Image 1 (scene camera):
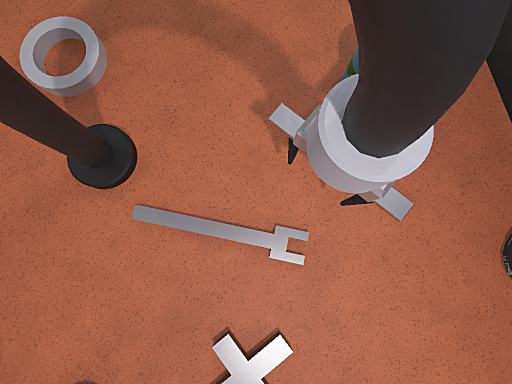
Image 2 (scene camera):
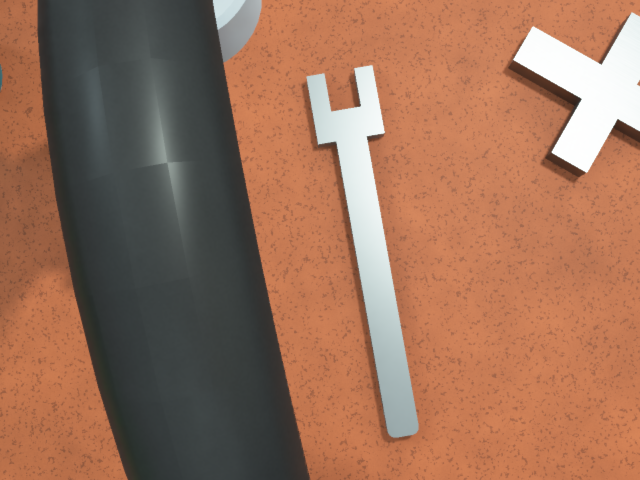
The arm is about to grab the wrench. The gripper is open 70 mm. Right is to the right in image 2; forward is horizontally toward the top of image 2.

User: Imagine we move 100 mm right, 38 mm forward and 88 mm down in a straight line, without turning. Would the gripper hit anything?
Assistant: Yes
